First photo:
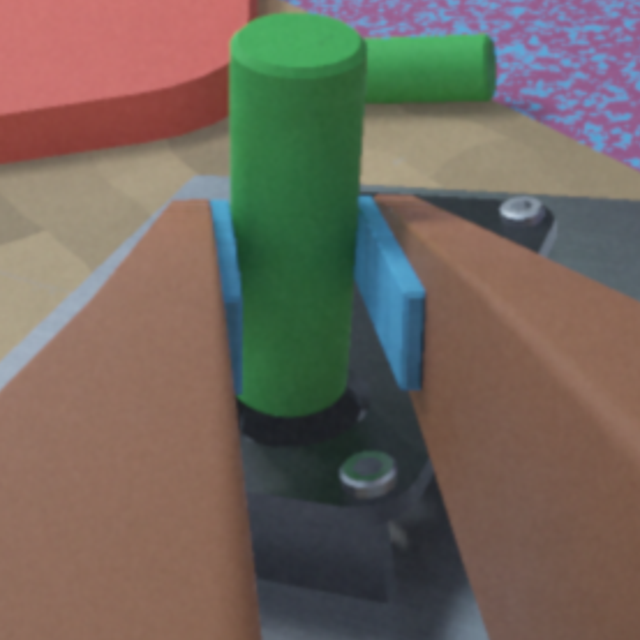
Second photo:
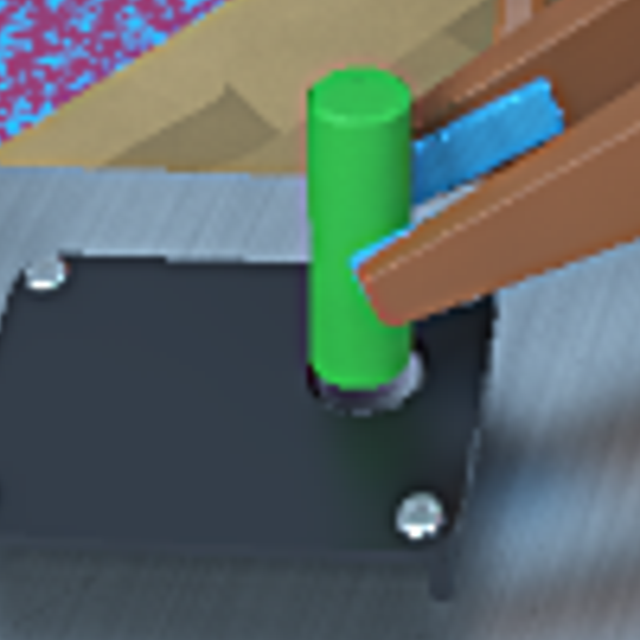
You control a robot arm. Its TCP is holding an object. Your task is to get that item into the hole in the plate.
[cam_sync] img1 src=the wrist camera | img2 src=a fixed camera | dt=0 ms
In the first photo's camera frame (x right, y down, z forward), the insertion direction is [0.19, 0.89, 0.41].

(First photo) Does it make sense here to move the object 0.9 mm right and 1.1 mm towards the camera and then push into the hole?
Not yet. Swing the object's back end 9° left and 8° away from the camera, pivoting on its leading end. Then make that move, and push it straight in.
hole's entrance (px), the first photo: (299, 403)
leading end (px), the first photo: (287, 381)
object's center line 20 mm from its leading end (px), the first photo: (292, 256)
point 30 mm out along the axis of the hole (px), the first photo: (263, 197)
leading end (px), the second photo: (361, 360)
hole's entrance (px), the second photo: (367, 366)
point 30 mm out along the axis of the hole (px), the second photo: (349, 234)
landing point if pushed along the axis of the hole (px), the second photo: (363, 373)
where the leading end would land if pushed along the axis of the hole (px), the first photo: (291, 400)
